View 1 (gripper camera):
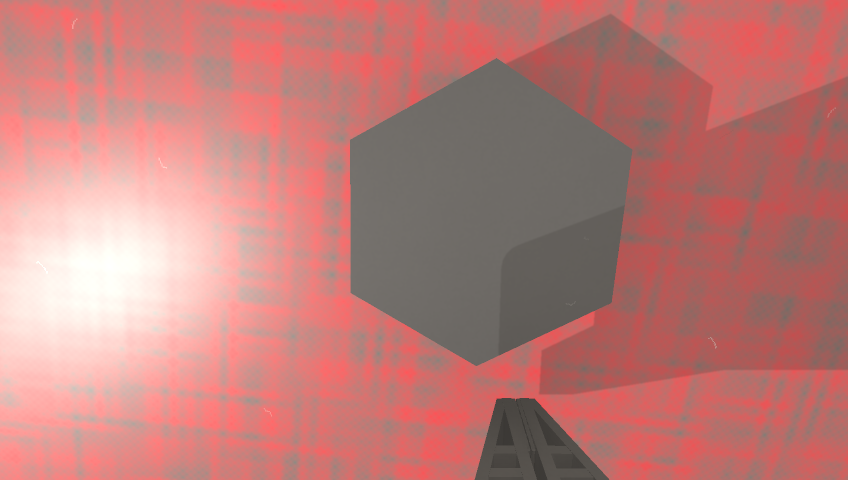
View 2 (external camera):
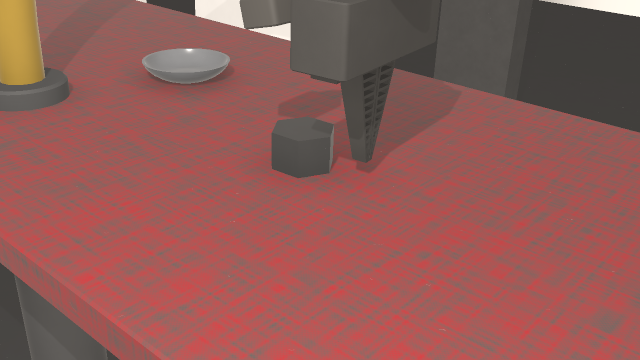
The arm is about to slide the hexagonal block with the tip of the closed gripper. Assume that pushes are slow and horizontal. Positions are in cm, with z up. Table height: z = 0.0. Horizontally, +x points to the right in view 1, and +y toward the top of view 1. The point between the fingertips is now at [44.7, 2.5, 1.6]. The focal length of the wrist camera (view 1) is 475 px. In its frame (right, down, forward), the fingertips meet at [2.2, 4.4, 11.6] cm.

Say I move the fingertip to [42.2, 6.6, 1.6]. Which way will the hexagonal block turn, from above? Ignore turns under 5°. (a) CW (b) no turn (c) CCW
a
